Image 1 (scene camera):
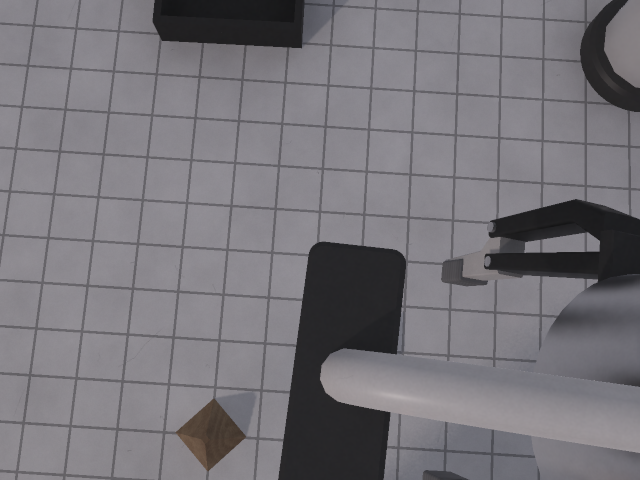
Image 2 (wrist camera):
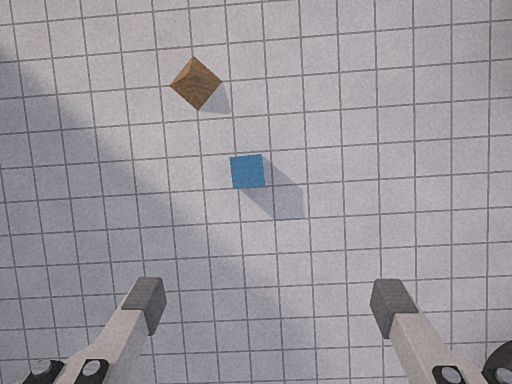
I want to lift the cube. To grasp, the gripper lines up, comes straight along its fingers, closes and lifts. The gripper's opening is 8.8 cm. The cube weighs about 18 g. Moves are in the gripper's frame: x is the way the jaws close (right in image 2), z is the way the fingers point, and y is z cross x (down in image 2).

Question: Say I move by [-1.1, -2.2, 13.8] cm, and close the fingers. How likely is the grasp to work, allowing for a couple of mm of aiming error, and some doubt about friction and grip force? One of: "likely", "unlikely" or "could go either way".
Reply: unlikely

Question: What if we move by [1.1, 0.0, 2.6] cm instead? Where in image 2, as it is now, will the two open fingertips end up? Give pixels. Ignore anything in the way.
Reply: [202, 252] and [376, 253]

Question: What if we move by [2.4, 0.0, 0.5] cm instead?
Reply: [221, 281] and [422, 283]

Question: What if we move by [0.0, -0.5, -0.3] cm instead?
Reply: [161, 284] and [375, 286]

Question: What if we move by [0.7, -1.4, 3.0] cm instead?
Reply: [193, 224] and [369, 224]

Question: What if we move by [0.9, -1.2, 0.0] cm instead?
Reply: [181, 267] and [398, 269]

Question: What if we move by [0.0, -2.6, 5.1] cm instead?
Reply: [187, 186] and [347, 185]

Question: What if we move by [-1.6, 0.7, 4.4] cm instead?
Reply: [164, 243] and [315, 243]
